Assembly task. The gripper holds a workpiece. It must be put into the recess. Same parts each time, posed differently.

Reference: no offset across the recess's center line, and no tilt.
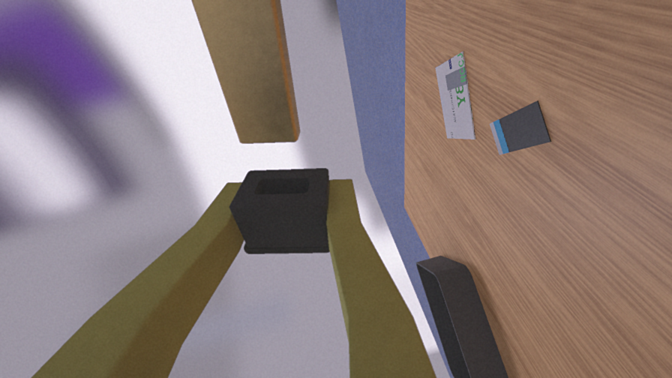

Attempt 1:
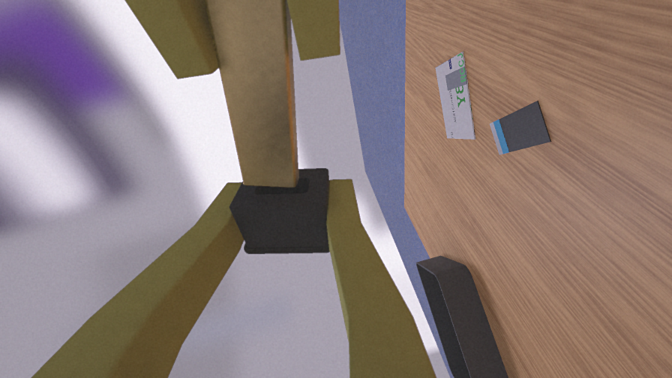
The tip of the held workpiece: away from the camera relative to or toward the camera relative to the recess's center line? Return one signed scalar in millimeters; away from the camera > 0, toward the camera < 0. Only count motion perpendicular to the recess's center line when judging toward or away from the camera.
-1.1

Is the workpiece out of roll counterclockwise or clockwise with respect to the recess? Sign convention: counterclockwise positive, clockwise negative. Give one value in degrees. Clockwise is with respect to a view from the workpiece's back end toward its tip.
0

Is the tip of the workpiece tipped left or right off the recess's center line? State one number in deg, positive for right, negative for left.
-7

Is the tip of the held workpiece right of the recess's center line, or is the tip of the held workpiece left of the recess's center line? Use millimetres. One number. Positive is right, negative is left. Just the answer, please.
-3.1

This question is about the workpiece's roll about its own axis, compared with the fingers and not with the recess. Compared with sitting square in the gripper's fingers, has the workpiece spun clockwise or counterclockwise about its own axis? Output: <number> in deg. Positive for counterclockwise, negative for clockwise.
1
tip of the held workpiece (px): (272, 181)
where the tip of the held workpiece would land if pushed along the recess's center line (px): (274, 189)
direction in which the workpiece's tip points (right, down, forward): [-0.05, 0.83, 0.56]

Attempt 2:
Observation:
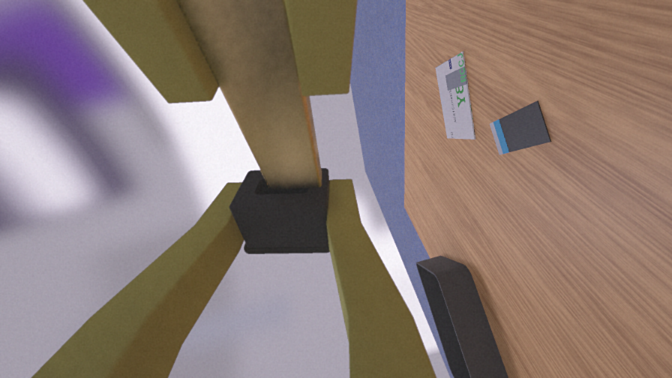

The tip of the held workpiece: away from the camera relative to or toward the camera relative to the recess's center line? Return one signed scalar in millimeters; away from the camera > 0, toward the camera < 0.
-3.3

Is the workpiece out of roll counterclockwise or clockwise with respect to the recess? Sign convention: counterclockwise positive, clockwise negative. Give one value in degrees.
1

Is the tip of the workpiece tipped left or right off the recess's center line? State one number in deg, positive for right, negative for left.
5

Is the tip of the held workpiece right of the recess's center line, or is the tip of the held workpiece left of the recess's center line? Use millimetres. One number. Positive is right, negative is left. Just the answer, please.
4.9

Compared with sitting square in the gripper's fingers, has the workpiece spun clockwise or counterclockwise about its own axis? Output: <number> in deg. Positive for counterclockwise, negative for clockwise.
0
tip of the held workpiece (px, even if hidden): (296, 180)
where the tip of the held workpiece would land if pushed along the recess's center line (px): (297, 188)
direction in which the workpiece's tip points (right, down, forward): [0.05, 0.57, 0.82]
